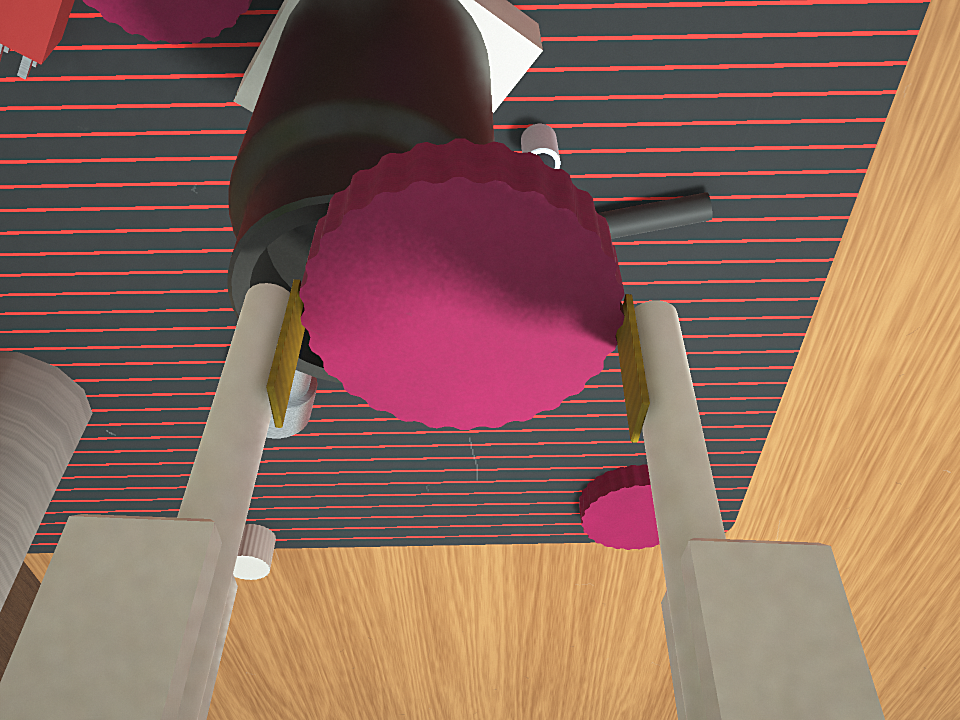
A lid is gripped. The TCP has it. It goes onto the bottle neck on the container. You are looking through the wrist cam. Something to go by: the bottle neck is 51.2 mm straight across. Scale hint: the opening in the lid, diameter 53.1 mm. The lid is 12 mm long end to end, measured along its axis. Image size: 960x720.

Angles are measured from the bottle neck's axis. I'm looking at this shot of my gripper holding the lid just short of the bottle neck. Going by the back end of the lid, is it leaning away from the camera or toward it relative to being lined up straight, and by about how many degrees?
Toward the camera, 2°
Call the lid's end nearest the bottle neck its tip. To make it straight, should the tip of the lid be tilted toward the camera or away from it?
The tip should be tilted 2° toward the camera.
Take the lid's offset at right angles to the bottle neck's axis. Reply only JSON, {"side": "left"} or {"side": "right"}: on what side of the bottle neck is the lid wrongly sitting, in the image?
{"side": "right"}
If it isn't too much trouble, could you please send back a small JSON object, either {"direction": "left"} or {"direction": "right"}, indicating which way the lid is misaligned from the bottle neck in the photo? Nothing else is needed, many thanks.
{"direction": "right"}
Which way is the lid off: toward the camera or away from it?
Toward the camera, 14.6 mm.
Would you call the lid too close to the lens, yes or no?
Yes
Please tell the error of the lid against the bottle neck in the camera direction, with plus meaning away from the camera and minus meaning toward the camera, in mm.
-14.6 mm
